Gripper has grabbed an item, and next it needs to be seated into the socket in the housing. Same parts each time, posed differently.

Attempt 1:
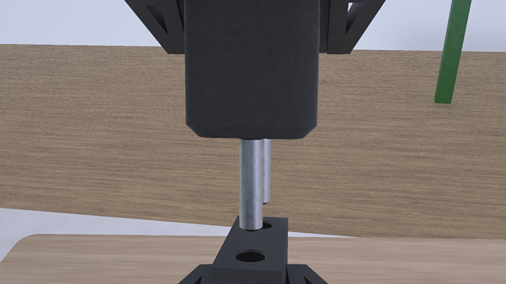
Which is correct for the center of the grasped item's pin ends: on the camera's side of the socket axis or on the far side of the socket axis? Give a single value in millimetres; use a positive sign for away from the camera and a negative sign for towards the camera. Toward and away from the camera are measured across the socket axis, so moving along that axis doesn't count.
-0.5

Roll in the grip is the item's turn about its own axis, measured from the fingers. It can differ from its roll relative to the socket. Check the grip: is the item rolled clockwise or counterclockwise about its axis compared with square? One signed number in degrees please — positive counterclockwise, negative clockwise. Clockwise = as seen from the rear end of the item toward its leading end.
0

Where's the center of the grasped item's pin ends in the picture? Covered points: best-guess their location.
[256, 214]

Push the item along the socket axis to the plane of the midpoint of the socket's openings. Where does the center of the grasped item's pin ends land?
[256, 239]

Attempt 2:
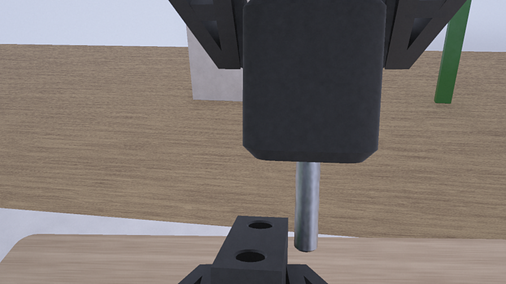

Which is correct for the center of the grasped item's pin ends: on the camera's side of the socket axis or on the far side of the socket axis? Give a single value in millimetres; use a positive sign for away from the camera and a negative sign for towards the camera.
-0.8

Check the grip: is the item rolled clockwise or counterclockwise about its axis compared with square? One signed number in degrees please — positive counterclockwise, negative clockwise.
0

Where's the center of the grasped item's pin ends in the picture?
[305, 229]

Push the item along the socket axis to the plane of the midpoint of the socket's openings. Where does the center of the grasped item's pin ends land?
[305, 241]
